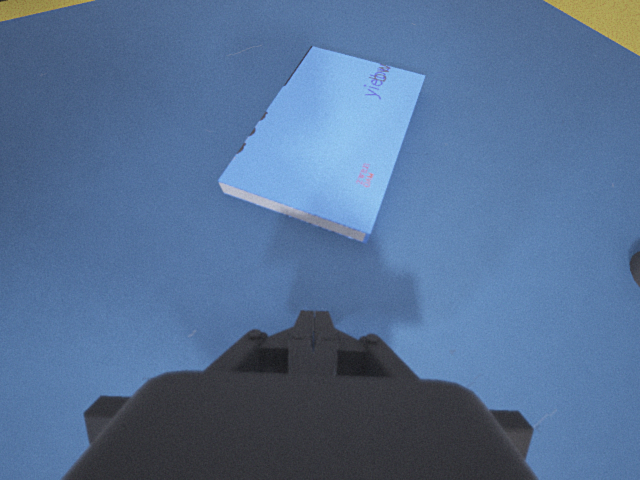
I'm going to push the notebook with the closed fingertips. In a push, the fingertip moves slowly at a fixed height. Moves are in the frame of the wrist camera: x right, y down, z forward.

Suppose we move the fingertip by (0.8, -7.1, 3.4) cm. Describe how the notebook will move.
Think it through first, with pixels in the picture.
The push goes from (314, 322) to (330, 176).
In the picture, it goes mostly up.
The center of mass is at (334, 128).
The push's line passes through the center of mass.
Pushing up, through the center of mass, slides it with almost no turn.
Answer: It slides along with almost no turn.

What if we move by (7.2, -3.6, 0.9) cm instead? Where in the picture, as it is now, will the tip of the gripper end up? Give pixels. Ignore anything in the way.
(469, 239)
